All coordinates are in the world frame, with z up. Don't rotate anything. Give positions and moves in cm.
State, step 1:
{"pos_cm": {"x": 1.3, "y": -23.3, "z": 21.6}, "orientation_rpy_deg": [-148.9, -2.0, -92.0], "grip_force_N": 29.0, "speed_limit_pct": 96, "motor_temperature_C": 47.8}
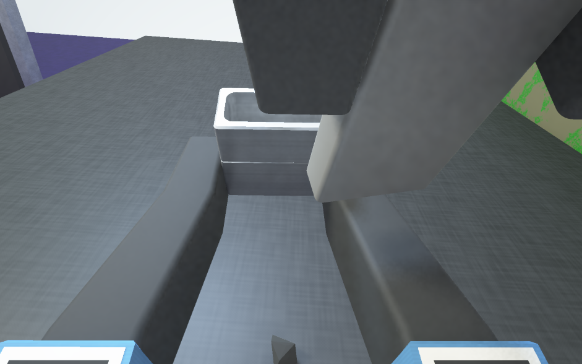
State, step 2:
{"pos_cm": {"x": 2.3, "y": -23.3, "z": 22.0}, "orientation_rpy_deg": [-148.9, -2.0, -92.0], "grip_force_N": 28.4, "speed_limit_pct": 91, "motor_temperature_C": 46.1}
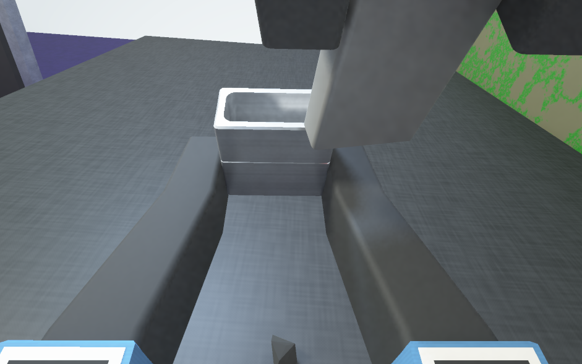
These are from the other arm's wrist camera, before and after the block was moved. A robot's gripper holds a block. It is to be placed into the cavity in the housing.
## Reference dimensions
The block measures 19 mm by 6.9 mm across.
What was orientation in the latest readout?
[-148.9, -2.0, -92.0]
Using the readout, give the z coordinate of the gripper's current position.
22.0 cm
